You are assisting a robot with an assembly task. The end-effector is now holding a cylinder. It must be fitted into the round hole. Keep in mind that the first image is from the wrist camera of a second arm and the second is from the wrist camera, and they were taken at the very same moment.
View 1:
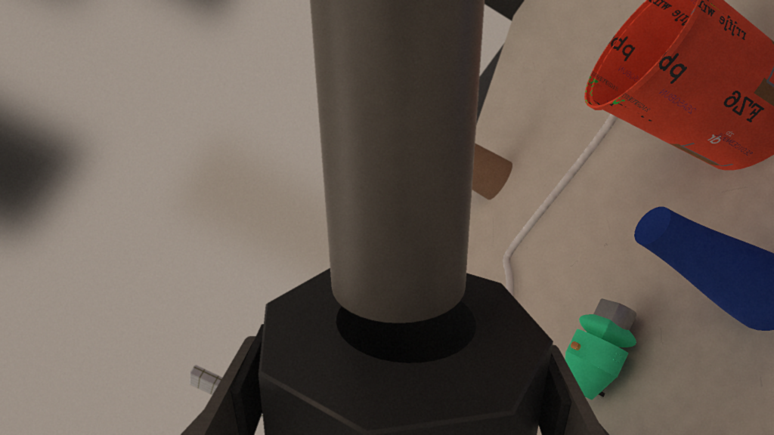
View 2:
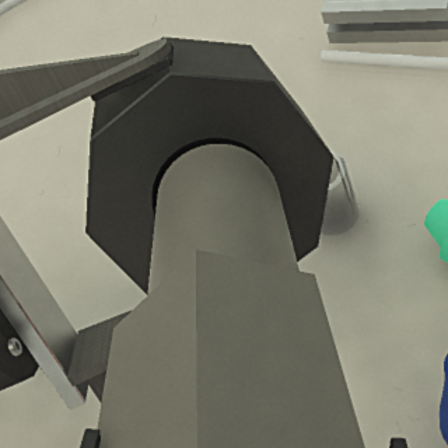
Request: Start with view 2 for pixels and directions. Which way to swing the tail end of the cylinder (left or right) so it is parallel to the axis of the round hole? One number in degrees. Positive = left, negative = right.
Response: -4

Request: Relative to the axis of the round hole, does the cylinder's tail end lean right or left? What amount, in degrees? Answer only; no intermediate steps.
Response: 4° left

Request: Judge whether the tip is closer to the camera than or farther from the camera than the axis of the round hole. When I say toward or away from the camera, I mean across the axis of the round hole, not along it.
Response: closer

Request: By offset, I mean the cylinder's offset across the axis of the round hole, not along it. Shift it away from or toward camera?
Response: Away
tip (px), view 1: [398, 281]
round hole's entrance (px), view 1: [405, 317]
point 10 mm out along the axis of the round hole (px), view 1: [407, 280]
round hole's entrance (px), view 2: [214, 197]
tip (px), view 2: [218, 202]
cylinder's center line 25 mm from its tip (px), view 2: [221, 244]
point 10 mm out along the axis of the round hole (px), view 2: [218, 212]
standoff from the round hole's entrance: 8.9 mm
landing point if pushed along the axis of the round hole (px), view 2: [215, 189]
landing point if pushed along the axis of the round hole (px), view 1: [397, 314]

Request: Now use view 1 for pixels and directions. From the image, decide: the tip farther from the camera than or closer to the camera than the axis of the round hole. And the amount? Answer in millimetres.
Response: 1.2 mm farther
